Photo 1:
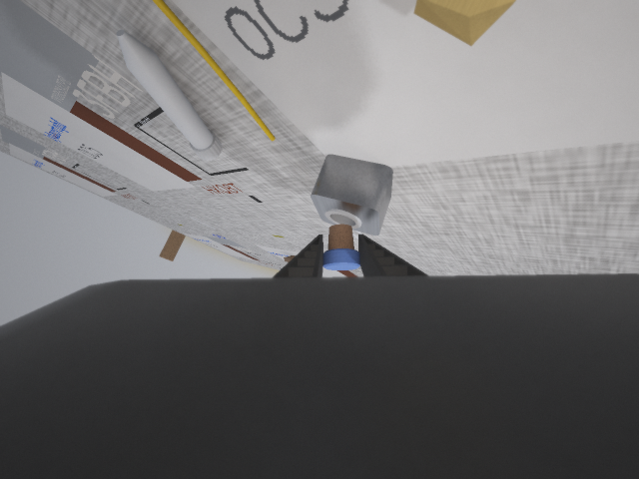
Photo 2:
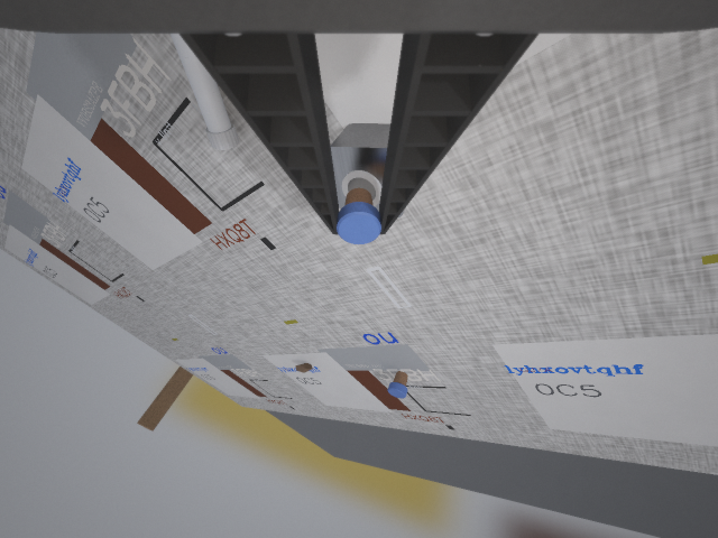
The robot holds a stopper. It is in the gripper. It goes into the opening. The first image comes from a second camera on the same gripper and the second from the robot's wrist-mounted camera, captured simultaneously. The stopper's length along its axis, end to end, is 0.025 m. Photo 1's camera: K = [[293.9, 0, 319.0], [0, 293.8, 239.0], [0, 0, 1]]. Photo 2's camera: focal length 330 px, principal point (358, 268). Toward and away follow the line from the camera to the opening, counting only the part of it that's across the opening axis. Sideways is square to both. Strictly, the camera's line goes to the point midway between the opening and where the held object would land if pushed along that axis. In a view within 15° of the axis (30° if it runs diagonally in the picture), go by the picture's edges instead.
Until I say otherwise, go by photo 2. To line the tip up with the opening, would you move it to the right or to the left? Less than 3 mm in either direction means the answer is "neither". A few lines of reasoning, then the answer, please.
Tip at (359, 198), opening at (361, 190)
Gap along the axis ≈ 4.5 mm
Pushed straight in, it lands at (361, 194)
Its miss has a component of 1.8 px to the right
Scale that way ≈ 1.85 px/mm
Offset = 1.8 / 1.85 = 1.0 mm
Answer: neither

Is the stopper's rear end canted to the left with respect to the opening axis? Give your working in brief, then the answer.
Tip at (359, 198)
20 mm back along its center line: (359, 223)
If it were straight, that would be at (345, 221)
The difference has a component of 12.7 px to the right
At about 2.0 px/mm, that's 12.7 / 2.0 = 6.4 mm
Its rear end leans asin(6.4 / 20) = 19° that way, so its tip points to the left
Answer: No

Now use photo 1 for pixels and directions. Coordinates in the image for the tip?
(340, 227)

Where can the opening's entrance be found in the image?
(342, 220)

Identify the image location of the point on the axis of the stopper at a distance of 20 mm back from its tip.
(341, 259)

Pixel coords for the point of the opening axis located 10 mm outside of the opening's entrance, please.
(337, 234)

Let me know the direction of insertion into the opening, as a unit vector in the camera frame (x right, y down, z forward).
[0.34, -0.91, 0.25]

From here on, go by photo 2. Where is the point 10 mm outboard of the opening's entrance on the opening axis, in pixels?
(355, 201)

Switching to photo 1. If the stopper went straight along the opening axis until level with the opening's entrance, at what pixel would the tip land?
(342, 221)
